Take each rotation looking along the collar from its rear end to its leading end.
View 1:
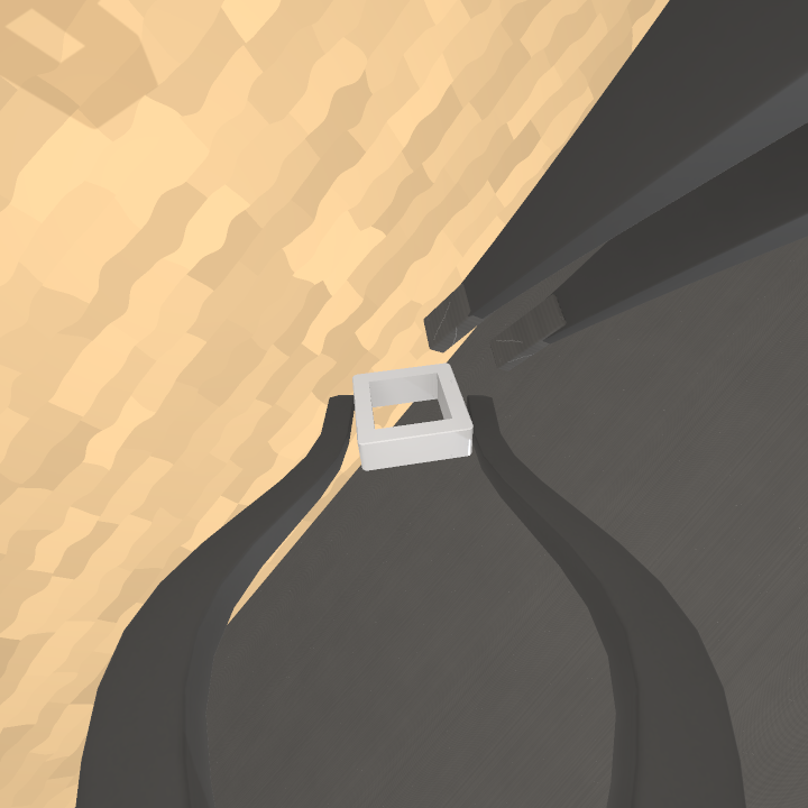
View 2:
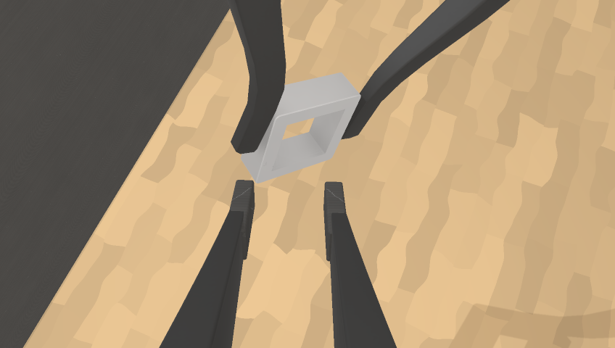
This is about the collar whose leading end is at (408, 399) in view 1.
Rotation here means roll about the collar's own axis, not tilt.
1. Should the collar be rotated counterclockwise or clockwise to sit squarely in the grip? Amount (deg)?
counterclockwise, 9°
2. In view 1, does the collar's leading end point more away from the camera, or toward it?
toward
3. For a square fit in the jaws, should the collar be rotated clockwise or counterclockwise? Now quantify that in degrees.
counterclockwise, 9°
